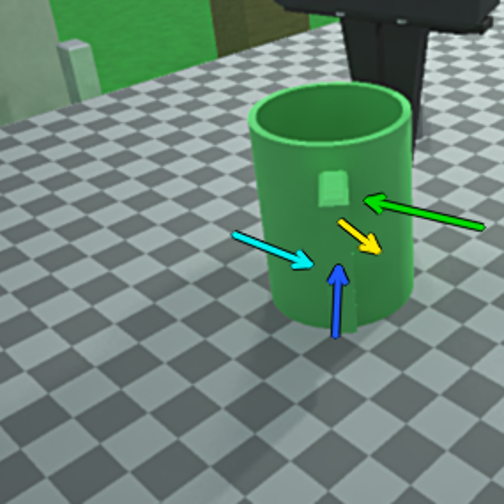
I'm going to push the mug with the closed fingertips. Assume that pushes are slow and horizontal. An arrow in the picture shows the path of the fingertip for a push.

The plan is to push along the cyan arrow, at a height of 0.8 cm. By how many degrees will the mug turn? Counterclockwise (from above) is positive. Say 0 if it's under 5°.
0
